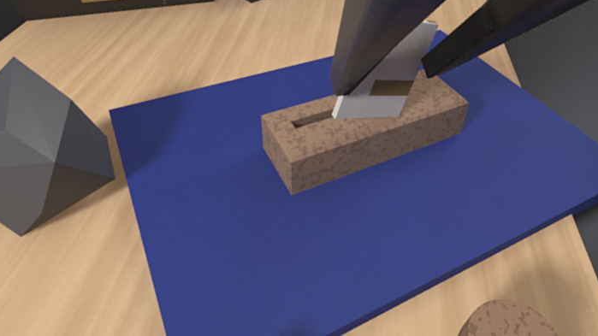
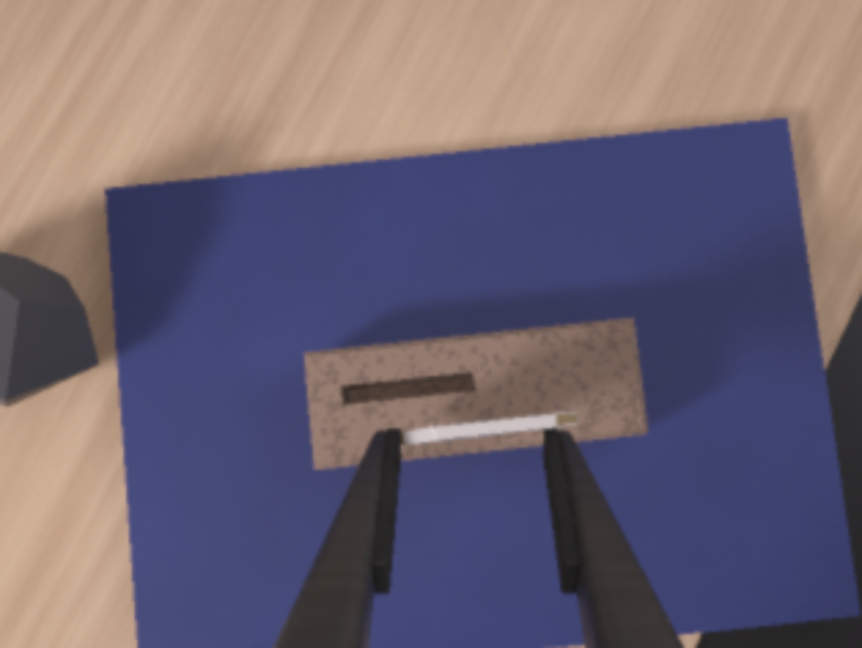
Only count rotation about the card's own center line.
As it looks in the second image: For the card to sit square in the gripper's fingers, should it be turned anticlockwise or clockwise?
Clockwise
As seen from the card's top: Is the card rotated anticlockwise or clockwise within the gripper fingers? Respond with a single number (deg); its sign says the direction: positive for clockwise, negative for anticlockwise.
-6.8
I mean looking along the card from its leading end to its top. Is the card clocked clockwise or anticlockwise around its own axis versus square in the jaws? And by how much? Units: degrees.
Clockwise, 6.8 deg
